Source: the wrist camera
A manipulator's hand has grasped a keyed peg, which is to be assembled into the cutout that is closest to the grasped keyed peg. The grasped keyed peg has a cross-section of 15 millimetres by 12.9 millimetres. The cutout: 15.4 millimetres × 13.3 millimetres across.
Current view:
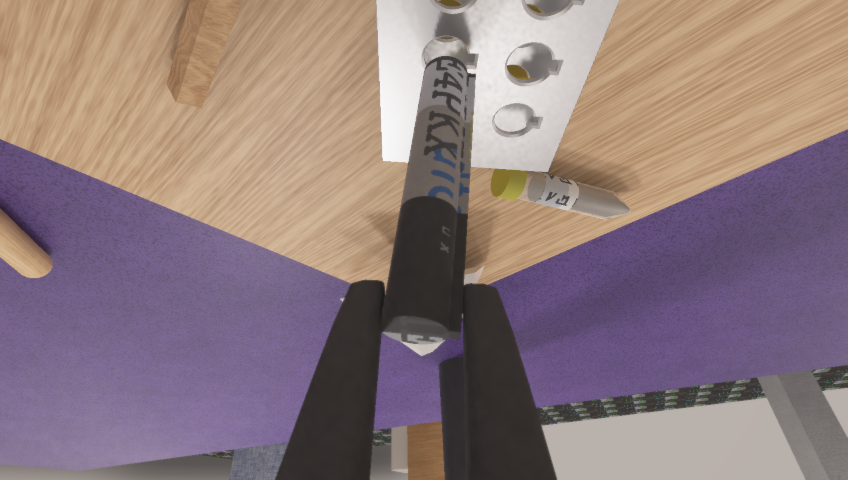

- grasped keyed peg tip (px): (445, 76)
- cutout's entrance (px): (446, 59)
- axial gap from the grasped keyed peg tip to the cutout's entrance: 0.83 cm
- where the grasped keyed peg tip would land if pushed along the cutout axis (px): (446, 59)
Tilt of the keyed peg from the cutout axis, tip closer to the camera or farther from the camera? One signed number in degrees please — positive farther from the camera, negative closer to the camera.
0
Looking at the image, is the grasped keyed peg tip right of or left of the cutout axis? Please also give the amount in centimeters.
right, 0.01 cm
